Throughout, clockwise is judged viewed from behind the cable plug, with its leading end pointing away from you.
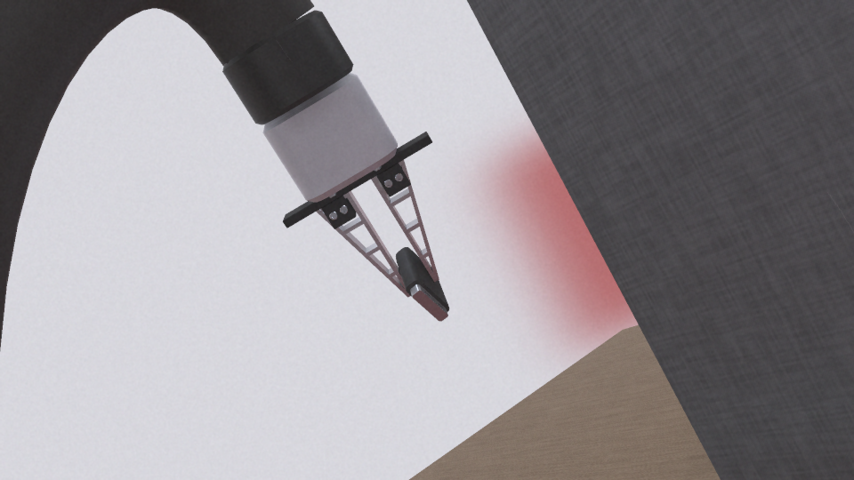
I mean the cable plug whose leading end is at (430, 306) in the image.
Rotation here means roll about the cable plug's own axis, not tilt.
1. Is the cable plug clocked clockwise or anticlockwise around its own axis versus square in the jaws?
clockwise
